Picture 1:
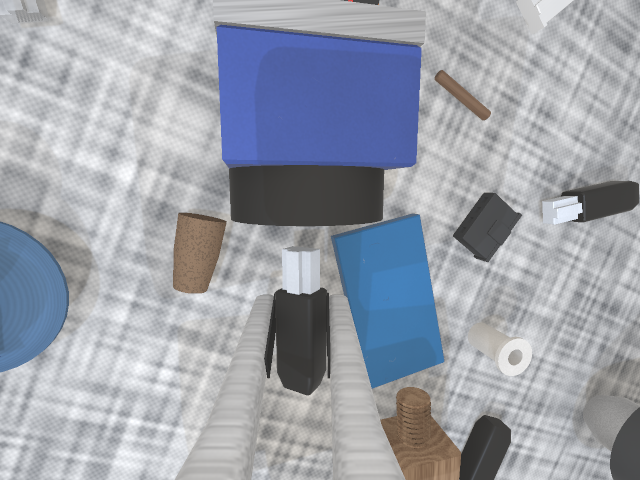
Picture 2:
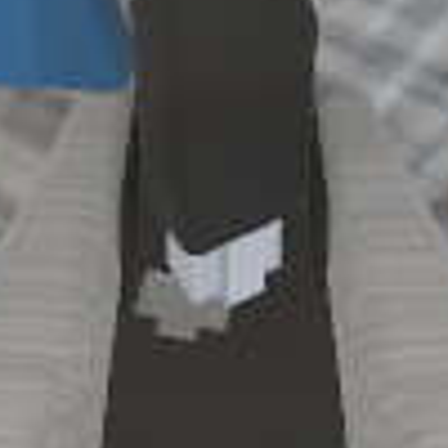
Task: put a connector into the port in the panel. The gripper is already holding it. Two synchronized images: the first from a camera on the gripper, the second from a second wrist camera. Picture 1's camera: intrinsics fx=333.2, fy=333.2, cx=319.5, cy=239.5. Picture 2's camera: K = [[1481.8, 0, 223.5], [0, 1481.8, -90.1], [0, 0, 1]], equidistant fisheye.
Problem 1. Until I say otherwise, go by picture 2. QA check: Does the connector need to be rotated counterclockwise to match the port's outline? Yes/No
No
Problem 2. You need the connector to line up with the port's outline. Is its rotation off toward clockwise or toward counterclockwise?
It's off toward counterclockwise.
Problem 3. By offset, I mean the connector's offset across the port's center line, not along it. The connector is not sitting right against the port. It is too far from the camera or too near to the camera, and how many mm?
Too near to the camera, by 2 mm.
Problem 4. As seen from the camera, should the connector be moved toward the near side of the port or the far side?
far
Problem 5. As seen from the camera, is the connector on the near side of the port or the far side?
near
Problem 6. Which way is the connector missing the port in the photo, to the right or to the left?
It's missing it to the right.
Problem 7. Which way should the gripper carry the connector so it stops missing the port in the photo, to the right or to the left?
It should carry it to the left.
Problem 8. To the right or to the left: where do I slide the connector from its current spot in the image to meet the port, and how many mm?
To the left, 5 mm
